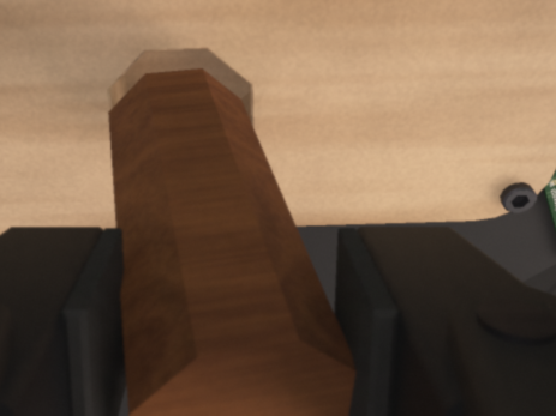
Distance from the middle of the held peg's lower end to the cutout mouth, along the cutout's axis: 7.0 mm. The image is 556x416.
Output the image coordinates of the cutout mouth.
[182, 113]
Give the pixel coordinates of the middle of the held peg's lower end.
[177, 129]
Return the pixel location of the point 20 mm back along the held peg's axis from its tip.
[198, 216]
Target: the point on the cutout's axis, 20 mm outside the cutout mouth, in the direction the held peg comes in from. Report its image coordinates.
[172, 193]
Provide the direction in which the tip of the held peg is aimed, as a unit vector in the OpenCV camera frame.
[-0.20, -0.53, 0.82]
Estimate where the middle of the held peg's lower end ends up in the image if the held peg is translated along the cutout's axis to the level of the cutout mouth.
[180, 104]
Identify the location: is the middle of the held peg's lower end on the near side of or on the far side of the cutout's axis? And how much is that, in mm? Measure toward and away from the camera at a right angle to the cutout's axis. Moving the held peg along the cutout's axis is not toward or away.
1.6 mm to the near side
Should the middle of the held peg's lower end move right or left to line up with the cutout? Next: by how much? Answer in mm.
0.4 mm right
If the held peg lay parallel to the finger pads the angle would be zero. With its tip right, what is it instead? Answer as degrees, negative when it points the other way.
-11
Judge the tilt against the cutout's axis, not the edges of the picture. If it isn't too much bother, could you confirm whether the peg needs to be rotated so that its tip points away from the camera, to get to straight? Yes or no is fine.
No
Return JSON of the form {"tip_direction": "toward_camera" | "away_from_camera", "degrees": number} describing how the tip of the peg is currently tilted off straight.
{"tip_direction": "away_from_camera", "degrees": 2}
